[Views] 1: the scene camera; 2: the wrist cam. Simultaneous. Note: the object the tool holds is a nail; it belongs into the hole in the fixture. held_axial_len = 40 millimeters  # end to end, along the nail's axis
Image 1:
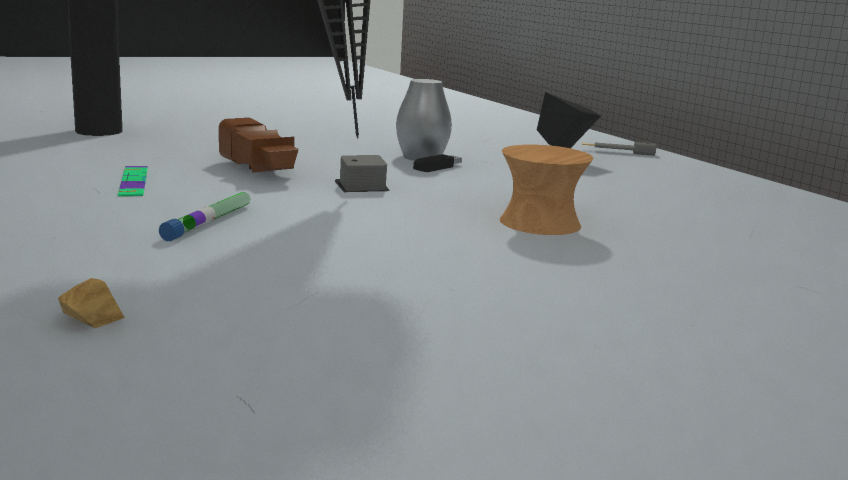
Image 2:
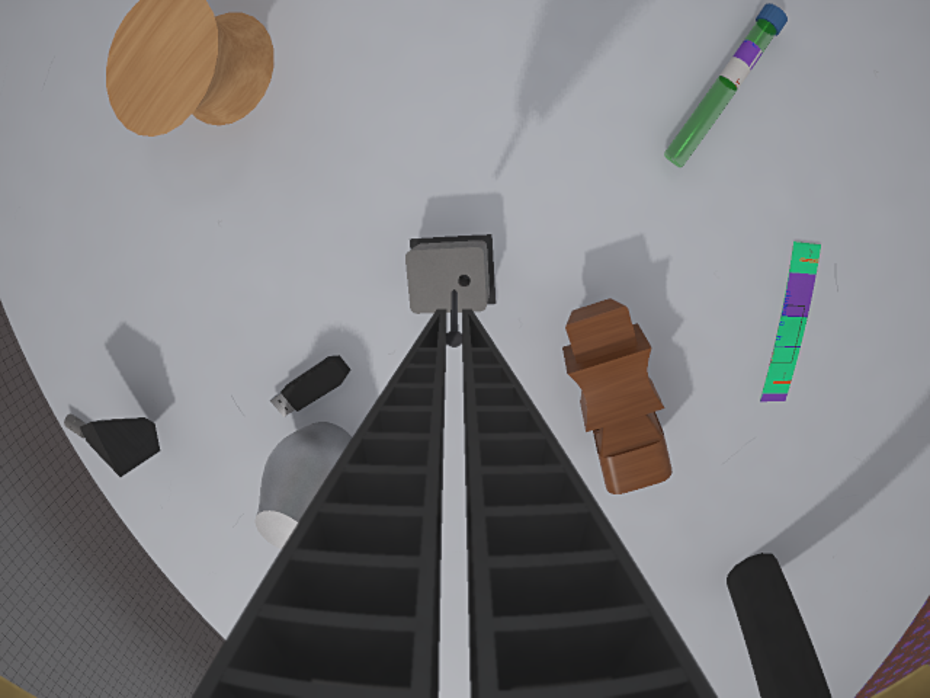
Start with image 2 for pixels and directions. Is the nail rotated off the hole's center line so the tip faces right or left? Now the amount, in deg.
left, 8°

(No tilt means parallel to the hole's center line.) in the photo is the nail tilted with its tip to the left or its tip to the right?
left

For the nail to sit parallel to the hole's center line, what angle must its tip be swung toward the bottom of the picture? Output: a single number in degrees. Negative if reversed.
7

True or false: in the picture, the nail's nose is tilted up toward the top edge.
True

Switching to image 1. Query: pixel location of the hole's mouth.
(354, 160)

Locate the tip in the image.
(357, 139)

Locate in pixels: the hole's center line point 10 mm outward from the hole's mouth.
(355, 147)

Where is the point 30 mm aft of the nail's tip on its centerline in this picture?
(353, 99)

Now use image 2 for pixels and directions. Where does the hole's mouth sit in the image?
(464, 280)

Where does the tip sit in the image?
(454, 289)

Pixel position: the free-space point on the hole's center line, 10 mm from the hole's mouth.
(461, 286)

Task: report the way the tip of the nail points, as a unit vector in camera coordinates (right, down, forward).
[-0.01, -0.45, 0.89]

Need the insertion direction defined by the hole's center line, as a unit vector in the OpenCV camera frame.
[0.12, -0.34, 0.93]

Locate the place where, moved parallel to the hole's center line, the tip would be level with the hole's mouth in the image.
(460, 279)

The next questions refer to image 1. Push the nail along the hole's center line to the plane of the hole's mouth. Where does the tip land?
(356, 160)
